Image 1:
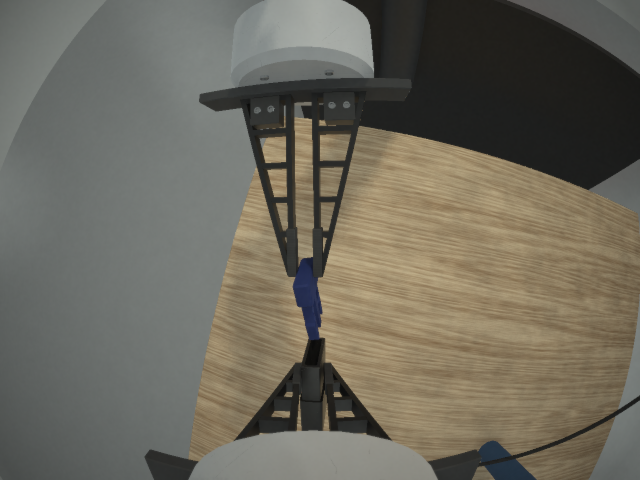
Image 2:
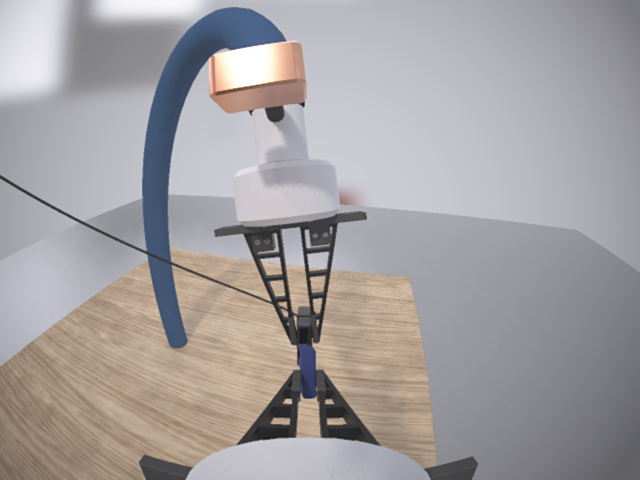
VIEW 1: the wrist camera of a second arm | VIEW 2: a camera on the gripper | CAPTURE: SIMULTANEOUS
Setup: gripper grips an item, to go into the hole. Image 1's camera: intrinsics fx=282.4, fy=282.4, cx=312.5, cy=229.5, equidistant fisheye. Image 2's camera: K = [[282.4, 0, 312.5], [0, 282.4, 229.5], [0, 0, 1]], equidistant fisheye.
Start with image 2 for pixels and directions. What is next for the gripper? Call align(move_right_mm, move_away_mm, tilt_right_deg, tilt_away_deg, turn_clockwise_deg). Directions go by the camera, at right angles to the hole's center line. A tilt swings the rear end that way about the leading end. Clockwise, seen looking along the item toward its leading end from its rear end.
align(0.7, -6.6, -7, 12, 0)
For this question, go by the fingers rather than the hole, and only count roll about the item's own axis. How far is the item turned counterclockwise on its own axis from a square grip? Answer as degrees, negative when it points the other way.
1
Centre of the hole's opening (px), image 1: (313, 351)
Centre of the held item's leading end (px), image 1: (316, 325)
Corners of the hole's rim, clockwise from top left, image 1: (311, 338), (322, 338), (316, 365), (304, 365)
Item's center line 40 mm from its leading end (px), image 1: (304, 271)
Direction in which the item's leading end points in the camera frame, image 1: [0.17, 0.93, 0.31]
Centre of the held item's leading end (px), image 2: (302, 361)
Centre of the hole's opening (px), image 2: (304, 346)
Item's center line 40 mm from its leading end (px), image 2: (309, 374)
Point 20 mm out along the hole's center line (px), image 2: (303, 355)
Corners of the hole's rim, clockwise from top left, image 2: (299, 328), (308, 328), (308, 363), (299, 363)
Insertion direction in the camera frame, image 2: [-0.01, 0.02, 1.00]
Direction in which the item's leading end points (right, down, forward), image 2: [-0.15, 0.22, 0.96]
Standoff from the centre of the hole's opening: 16 mm
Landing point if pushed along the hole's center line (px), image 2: (302, 353)
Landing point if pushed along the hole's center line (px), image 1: (316, 346)
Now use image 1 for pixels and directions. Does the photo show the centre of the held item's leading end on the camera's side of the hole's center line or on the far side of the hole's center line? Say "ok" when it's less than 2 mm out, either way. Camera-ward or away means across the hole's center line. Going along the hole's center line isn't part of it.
Far side
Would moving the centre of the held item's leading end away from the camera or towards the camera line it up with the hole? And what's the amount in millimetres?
Towards, 6 mm
